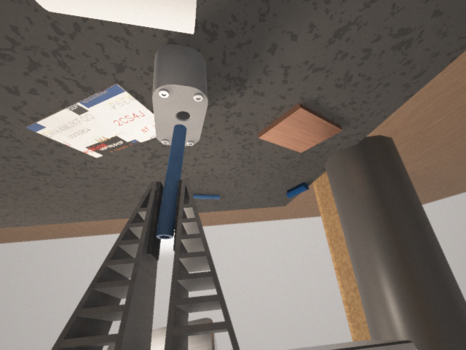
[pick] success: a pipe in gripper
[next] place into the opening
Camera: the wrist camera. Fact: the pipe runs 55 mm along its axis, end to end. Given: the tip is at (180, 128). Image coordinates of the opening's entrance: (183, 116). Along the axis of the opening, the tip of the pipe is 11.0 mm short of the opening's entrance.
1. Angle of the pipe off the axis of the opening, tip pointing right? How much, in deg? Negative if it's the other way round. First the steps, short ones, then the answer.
Tip at (180, 128)
50 mm back along its center line: (166, 223)
If it were straight, that would be at (180, 228)
The difference has a component of 13.2 px left
At about 2.57 px/mm, that's 13.2 / 2.57 = 5.1 mm
Its rear end leans asin(5.1 / 50) = 6° that way, so its tip points right
So: 6
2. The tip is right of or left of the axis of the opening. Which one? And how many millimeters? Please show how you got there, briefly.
Tip at (180, 128), opening at (183, 116)
Gap along the axis ≈ 11.0 mm
Pushed straight in, it lands at (180, 111)
Its miss has a component of 3.2 px left
Scale that way ≈ 1.91 px/mm
Offset = 3.2 / 1.91 = 1.7 mm
So: left, 1.7 mm
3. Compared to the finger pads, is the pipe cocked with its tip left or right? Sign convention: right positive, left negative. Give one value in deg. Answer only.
4
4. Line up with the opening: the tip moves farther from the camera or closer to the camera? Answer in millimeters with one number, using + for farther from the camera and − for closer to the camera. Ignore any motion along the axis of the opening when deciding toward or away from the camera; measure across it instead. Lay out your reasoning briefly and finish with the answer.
Tip at (180, 128), opening at (183, 116)
Gap along the axis ≈ 11.0 mm
Pushed straight in, it lands at (180, 111)
Its miss has a component of 4.8 px closer to the camera
Scale that way ≈ 1.2 px/mm
Offset = 4.8 / 1.2 = 4.0 mm
So: 4.0
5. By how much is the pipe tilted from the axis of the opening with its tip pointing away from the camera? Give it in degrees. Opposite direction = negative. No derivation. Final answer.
8
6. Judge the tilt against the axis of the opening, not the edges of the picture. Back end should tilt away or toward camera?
away
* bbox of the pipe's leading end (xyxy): [173, 124, 186, 133]
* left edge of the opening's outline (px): (176, 116)
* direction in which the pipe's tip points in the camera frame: [-0.02, -0.85, 0.53]
